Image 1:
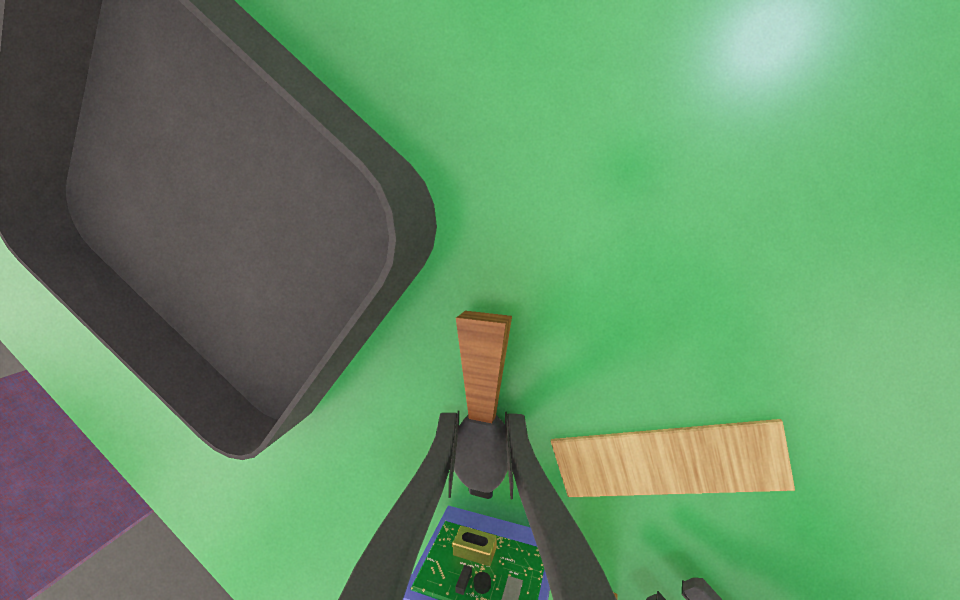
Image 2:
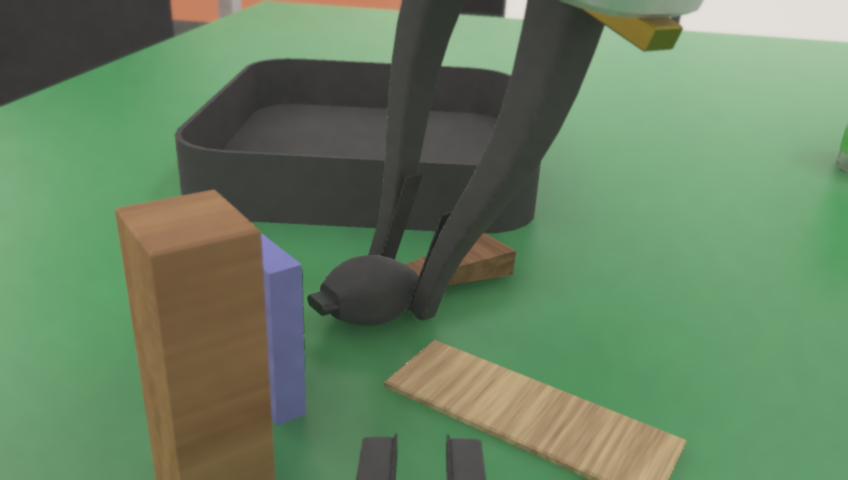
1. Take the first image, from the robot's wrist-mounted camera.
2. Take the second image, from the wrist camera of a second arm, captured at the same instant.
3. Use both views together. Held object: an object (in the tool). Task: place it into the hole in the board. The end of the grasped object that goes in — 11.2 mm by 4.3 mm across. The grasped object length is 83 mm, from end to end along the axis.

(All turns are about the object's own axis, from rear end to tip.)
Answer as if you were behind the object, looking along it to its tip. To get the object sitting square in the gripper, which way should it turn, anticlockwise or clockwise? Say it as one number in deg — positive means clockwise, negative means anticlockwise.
-17.6
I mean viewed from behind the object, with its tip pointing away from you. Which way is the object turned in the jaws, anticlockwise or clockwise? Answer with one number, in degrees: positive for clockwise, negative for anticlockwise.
17.6
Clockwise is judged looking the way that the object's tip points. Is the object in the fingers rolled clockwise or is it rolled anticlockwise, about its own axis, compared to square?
Clockwise
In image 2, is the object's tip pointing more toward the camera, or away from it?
Toward
